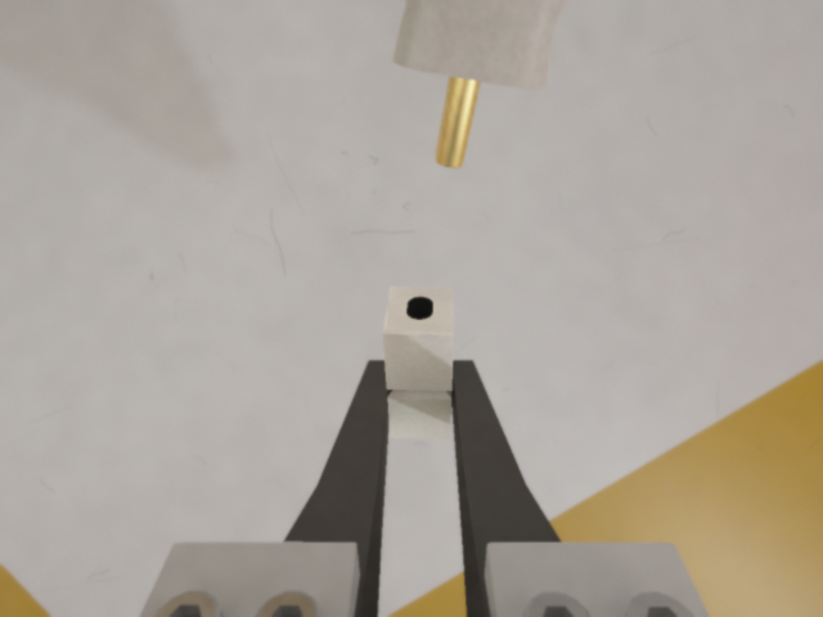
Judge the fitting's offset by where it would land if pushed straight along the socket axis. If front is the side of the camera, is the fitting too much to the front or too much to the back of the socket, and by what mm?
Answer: Too much to the front, 5 mm.

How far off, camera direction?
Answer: 5 mm too close to the camera.

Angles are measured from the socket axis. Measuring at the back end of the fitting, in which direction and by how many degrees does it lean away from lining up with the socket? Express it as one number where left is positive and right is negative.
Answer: -10°

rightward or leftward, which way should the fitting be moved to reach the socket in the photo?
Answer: leftward

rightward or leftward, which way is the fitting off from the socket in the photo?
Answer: rightward
